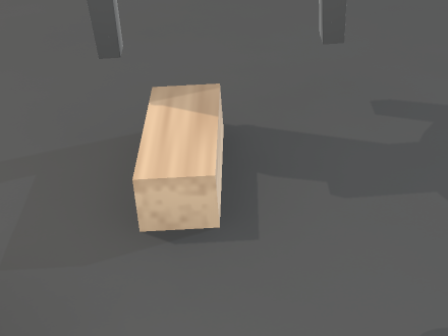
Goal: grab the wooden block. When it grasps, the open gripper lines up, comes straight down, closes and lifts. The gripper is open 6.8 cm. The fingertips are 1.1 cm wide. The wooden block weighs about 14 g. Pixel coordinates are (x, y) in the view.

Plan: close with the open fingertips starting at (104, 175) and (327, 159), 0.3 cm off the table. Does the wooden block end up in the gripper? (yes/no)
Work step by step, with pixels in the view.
Way in: clear.
The fingers overlap it by 1.3 cm from their tips.
Width at the pads: 2.2 cm
Once gripped, the pads press on it head-on.
Weight: about 14 g
Center of mass: (183, 151), 0.3 cm horizontally from the middle of where it's gripped
The pads can hold that.
Answer: yes
